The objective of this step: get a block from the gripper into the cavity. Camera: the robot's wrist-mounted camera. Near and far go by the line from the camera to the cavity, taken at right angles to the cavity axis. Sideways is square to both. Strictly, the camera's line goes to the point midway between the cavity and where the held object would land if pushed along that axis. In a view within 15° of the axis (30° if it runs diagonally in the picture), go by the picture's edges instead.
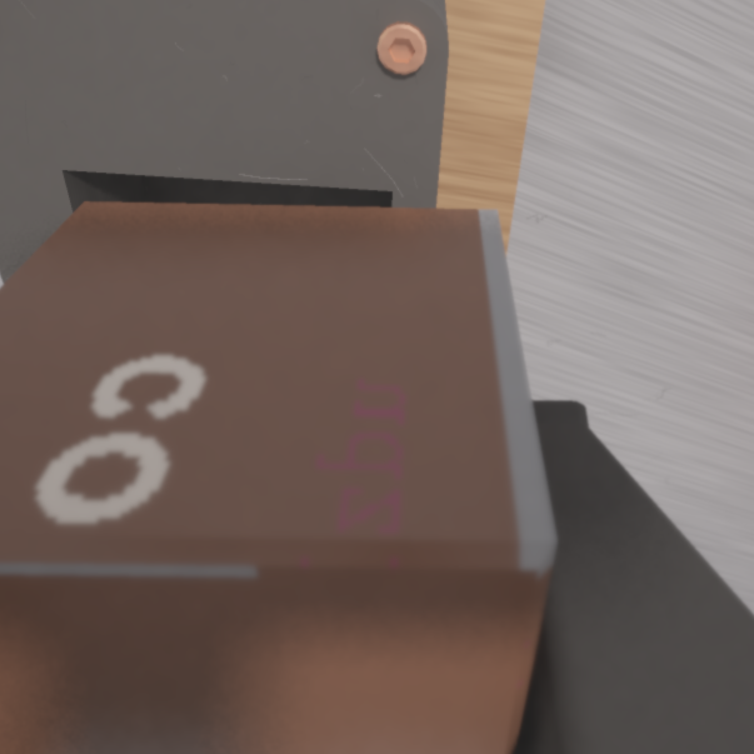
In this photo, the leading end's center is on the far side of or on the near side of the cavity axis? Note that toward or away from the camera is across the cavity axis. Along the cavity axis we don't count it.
Near side

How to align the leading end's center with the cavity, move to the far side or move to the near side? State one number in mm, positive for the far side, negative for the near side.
11.8

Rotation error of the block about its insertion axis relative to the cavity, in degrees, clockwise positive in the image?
-2.8
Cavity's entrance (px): (243, 313)
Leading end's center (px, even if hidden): (309, 358)
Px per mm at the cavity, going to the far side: 5.3
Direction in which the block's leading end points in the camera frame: [0.00, -0.55, 0.83]
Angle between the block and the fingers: 15.8°
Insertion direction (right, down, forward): [0.00, -0.55, 0.83]
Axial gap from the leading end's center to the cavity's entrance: 19.4 mm
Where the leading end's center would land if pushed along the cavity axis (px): (330, 271)
